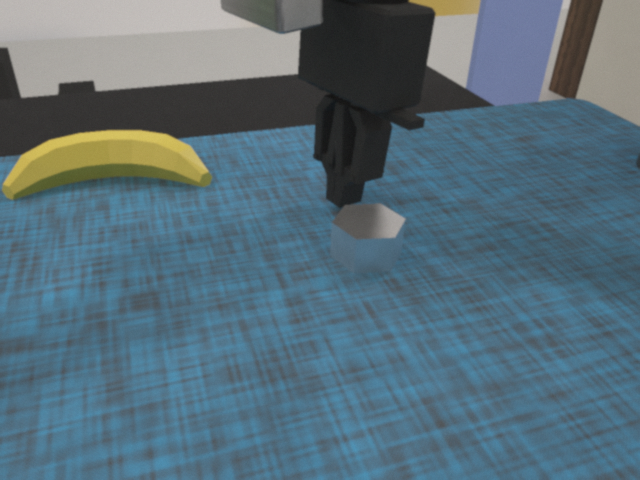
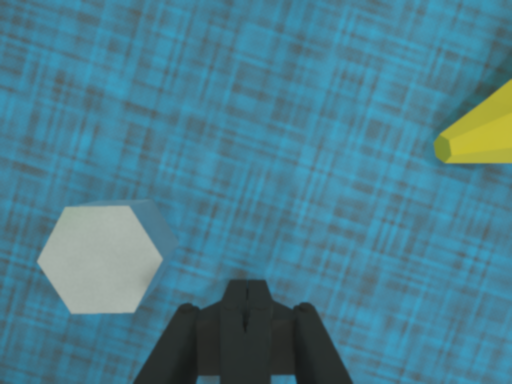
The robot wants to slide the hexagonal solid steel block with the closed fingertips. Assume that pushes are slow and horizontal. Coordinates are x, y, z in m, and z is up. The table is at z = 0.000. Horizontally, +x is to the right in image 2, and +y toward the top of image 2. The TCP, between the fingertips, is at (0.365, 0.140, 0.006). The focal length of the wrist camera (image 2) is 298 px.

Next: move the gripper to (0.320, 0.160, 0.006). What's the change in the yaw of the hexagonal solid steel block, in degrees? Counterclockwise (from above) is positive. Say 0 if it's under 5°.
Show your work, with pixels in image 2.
The push goes from (248, 301) to (143, 256).
In image 2, it goes mostly left.
The center of mass is at (115, 251). Projected to the push's height, it's at (122, 247).
The push's line passes through the center of mass.
Pushing left, through the center of mass, slides it with almost no turn.
Answer: 0
